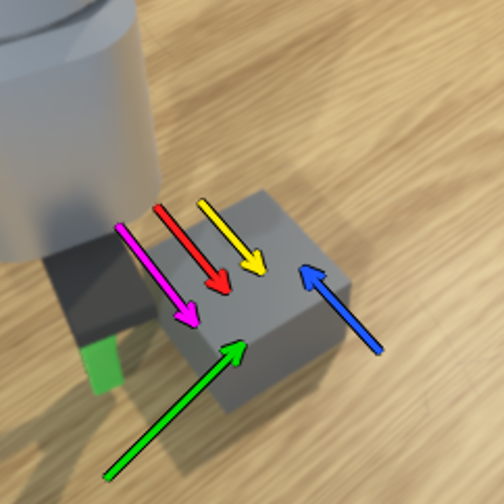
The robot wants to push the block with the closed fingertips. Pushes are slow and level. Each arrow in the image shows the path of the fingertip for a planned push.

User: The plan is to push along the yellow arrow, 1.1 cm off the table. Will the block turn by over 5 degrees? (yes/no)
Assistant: yes
